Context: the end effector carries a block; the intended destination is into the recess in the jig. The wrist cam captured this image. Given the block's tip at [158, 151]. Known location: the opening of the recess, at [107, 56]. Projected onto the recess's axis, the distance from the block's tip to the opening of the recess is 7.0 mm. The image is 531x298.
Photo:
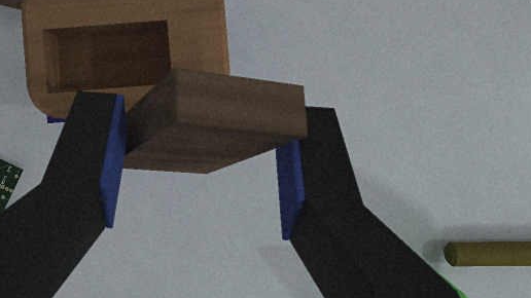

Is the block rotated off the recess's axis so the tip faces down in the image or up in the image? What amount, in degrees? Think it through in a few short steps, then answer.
Tip at [158, 151]
30 mm back along its center line: [206, 124]
If it were straight, that would be at [152, 170]
The difference has a component of 43.6 px up in the image
At about 4.91 px/mm, that's 43.6 / 4.91 = 8.9 mm
Its rear end leans asin(8.9 / 30) = 17° that way, so its tip points down in the image
Answer: down, 17 degrees
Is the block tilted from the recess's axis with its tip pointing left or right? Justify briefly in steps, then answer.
Tip at [158, 151]
30 mm back along its center line: [206, 124]
If it were straight, that would be at [152, 170]
The difference has a component of 53.3 px right
At about 4.91 px/mm, that's 53.3 / 4.91 = 10.9 mm
Its rear end leans asin(10.9 / 30) = 21° that way, so its tip points left
Answer: left
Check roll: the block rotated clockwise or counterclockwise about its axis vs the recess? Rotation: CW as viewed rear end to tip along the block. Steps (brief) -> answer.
Across its tip, its midline runs from [158, 169] to [159, 134]
Matched to the recess, that would run from [161, 169] to [156, 134]
So it's rolled about 8° clockwise
Answer: clockwise
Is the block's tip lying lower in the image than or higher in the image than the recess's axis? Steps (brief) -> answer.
Tip at [158, 151], recess at [107, 56]
Gap along the axis ≈ 7.0 mm
Pushed straight in, it lands at [159, 148]
Its miss has a component of 92.0 px down in the image
Scale that way ≈ 3.69 px/mm
Offset = 92.0 / 3.69 = 24.9 mm
Answer: lower
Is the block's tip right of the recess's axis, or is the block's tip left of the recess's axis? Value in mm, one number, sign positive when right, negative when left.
14.3
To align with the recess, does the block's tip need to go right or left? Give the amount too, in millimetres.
left, 14.3 mm
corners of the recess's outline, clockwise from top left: [42, 29], [167, 19], [172, 83], [47, 93]
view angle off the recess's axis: 9 degrees
